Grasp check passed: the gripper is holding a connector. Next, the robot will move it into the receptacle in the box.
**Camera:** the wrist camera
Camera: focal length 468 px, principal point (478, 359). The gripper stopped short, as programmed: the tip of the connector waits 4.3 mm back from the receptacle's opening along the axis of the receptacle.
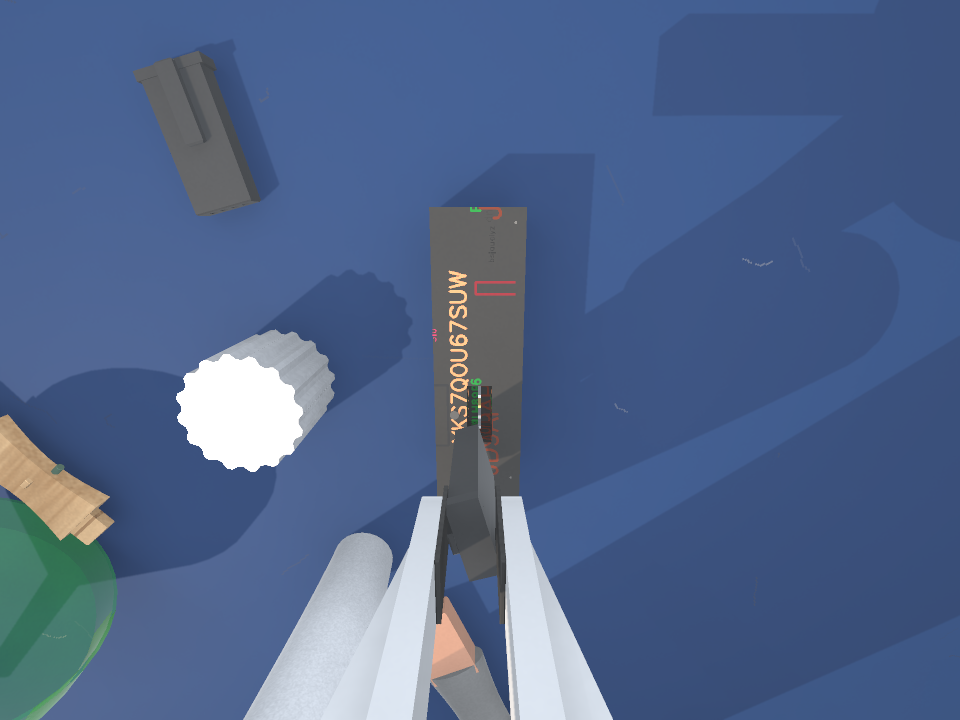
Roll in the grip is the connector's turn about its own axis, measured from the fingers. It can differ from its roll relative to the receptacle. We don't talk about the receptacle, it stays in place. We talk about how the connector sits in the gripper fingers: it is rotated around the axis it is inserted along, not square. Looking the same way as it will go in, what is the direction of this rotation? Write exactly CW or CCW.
CCW
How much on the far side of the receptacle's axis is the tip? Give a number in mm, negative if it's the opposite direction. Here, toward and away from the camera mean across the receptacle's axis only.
7.2
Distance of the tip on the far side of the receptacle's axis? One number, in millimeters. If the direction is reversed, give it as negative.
7.2
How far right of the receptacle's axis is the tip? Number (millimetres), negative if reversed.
-1.0
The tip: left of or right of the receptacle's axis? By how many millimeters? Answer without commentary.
left, 1.0 mm
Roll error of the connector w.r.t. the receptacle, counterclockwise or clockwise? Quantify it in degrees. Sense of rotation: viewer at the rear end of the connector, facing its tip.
counterclockwise, 16°
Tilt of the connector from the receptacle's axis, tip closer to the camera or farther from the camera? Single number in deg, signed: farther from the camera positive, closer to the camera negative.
0
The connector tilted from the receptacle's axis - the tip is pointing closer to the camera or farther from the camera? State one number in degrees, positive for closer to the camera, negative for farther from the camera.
0
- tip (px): (475, 453)
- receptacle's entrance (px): (479, 414)
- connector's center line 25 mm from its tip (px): (473, 523)
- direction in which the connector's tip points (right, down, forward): [0.00, -0.28, 0.96]
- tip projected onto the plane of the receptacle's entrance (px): (475, 444)
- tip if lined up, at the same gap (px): (479, 422)
